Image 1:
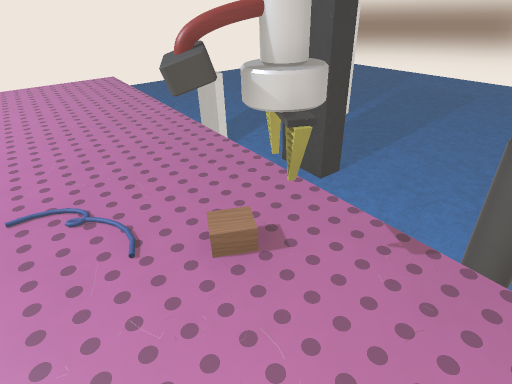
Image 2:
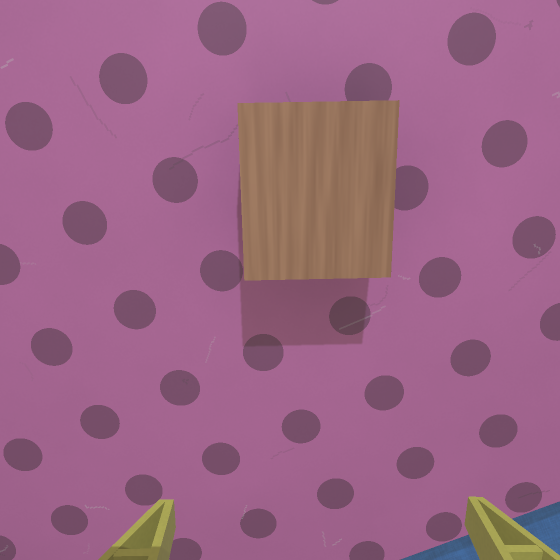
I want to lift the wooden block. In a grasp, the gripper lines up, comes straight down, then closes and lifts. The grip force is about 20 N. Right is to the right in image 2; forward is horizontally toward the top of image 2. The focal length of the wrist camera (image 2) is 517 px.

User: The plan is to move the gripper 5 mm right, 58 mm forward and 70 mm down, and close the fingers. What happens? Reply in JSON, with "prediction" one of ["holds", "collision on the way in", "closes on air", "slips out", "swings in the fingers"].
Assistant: {"prediction": "holds"}

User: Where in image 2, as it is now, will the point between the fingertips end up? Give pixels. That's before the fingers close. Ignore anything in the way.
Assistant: (320, 187)
